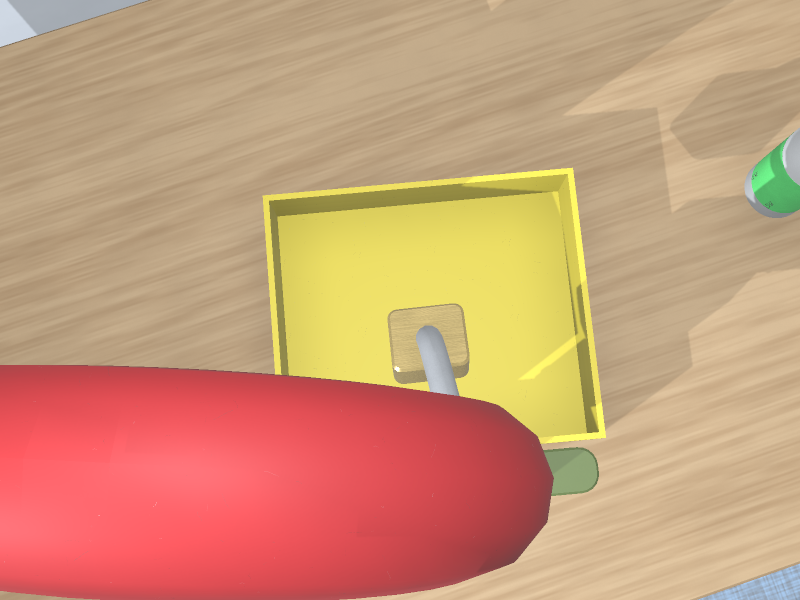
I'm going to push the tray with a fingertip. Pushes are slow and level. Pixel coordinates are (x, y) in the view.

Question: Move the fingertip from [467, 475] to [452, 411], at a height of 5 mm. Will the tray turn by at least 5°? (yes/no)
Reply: no
